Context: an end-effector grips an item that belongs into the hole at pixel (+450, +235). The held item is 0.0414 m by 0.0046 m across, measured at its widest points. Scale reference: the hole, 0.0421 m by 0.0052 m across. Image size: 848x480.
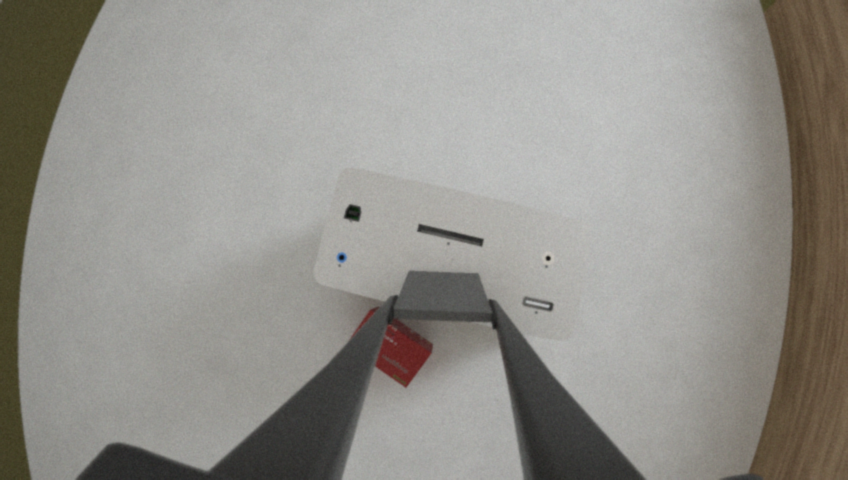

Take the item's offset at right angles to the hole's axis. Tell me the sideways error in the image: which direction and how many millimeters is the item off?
Left, 4 mm
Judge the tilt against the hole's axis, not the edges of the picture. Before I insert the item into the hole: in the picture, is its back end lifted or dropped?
Dropped
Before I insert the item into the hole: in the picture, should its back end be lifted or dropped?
Lifted
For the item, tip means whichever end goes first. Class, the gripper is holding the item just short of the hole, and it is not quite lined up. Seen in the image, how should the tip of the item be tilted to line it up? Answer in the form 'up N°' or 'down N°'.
down 14°
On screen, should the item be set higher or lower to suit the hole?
higher
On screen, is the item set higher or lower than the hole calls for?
lower
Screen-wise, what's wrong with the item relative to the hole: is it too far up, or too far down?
It's too far down on the screen.
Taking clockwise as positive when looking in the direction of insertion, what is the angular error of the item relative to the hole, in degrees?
-11°
